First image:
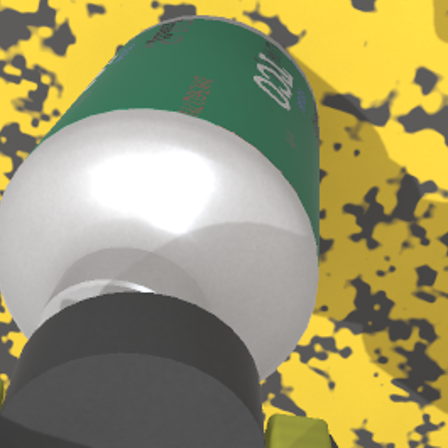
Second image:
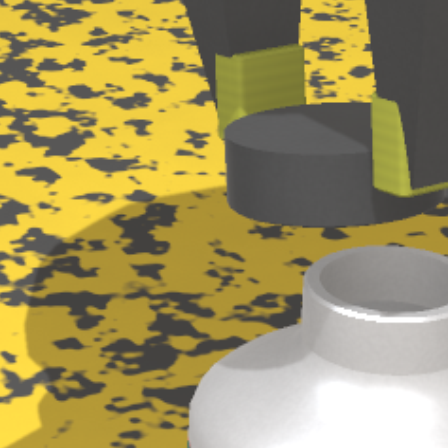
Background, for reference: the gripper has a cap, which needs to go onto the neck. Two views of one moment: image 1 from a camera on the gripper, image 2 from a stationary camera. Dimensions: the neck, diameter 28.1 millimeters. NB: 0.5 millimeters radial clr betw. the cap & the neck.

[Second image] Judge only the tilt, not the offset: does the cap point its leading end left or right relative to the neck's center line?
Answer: Right

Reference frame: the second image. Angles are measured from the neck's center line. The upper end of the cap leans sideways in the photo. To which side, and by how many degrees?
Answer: Left, 5°
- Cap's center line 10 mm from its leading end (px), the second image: (334, 134)
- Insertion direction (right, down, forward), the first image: [0.14, -0.29, 0.94]
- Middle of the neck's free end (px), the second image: (392, 280)
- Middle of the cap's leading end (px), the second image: (336, 197)
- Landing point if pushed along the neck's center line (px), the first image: (158, 327)
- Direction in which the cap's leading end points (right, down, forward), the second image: [0.03, 0.97, 0.26]
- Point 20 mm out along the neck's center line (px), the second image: (400, 161)
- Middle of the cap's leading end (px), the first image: (137, 392)
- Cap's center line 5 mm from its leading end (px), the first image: (133, 422)

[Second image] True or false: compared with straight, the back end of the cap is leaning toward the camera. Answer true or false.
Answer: false
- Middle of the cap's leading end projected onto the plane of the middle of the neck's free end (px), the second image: (332, 277)
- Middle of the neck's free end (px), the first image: (117, 357)
